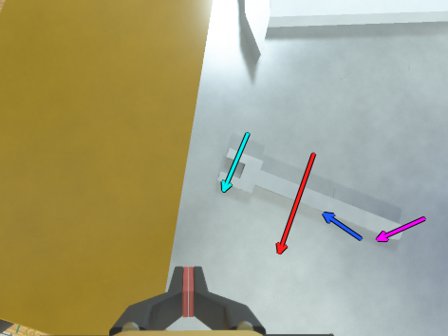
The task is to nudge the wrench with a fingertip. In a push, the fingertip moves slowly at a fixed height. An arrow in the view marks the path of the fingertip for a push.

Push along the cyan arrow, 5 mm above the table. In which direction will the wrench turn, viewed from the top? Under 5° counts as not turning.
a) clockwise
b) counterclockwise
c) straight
b
